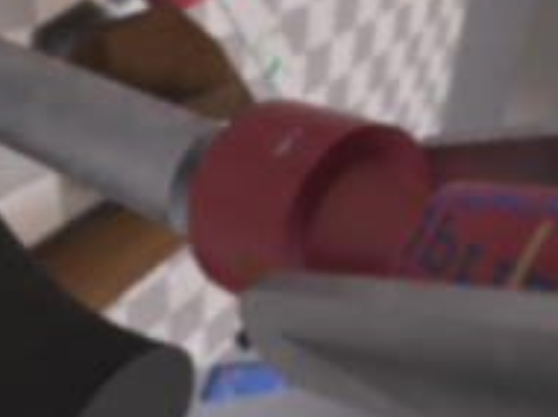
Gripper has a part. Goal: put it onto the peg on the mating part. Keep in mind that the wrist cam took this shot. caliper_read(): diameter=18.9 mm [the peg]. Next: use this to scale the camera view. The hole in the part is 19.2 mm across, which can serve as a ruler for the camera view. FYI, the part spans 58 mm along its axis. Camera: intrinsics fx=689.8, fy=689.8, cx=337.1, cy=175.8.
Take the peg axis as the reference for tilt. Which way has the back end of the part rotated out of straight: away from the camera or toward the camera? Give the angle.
Toward the camera, 18°
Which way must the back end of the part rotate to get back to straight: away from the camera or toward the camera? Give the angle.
Away from the camera, 18°
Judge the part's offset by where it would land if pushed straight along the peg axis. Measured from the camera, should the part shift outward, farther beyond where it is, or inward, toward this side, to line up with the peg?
Outward
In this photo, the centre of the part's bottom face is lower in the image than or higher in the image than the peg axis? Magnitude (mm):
1.6 mm higher
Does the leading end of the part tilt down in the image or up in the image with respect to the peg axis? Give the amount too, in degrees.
1° down
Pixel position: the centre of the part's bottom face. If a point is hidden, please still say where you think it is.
[270, 197]
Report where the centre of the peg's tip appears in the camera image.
[217, 185]
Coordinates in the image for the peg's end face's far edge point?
[239, 194]
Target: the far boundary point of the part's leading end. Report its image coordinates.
[330, 224]
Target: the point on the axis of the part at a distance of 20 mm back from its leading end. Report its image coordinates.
[371, 239]
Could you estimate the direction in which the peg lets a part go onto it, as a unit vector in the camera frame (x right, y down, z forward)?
[-0.85, -0.34, 0.39]
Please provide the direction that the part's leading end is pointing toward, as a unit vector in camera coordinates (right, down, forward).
[-0.72, -0.25, 0.65]
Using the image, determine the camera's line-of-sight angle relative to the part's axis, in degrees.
45
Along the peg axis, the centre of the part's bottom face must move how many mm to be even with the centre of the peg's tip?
12.2 mm
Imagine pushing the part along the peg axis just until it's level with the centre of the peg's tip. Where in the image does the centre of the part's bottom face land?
[207, 170]
